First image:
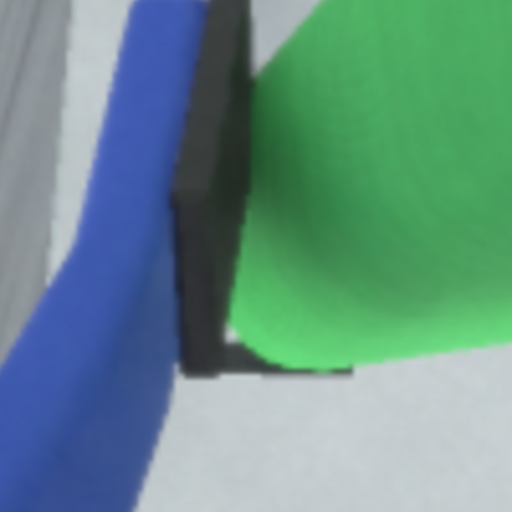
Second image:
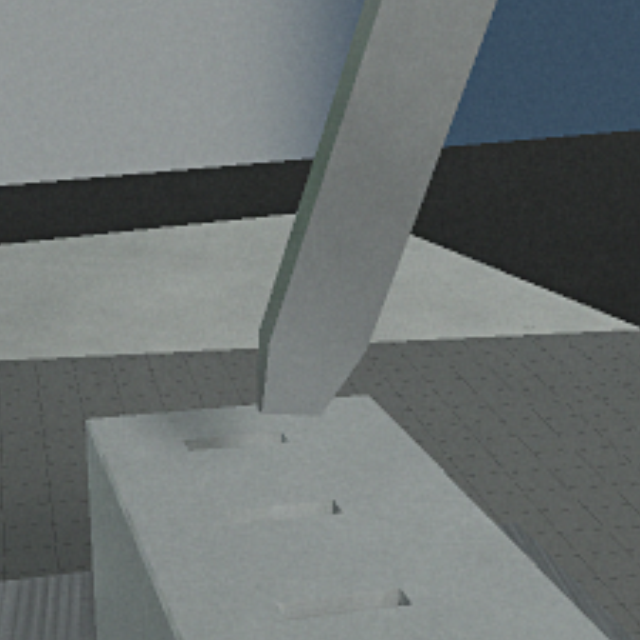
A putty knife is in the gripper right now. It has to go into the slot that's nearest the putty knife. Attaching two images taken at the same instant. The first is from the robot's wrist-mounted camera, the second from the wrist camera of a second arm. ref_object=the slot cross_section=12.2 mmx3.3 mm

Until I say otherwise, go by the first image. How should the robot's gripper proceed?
Tilt the putty knife's back end 9.9° left and 13.8° away from the camera, pivoting on its tip. Turn it 11.7° clockwise, as seen from its back end. Shift the putty knife 0.6 mm right and 1.4 mm away from the camera. Then guide it straight in.
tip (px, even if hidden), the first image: (252, 328)
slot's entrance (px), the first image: (269, 352)
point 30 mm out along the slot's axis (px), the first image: (231, 224)
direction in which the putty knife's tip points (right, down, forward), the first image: [-0.26, 0.23, 0.94]
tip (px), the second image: (289, 411)
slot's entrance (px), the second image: (283, 512)
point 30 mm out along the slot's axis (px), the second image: (290, 225)
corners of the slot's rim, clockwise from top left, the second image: (223, 511), (333, 499), (343, 512), (231, 525)
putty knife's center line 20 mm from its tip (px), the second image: (354, 224)
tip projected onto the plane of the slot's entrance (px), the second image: (286, 518)
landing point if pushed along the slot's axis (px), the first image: (266, 373)
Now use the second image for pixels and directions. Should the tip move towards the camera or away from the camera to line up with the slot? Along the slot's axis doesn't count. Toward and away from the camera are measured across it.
away
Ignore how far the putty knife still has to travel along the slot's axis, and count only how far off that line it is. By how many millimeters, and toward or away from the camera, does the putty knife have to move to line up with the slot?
1.5 mm away from the camera.
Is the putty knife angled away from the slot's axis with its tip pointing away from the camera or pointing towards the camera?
away
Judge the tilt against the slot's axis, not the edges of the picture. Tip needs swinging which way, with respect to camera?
Toward the camera.
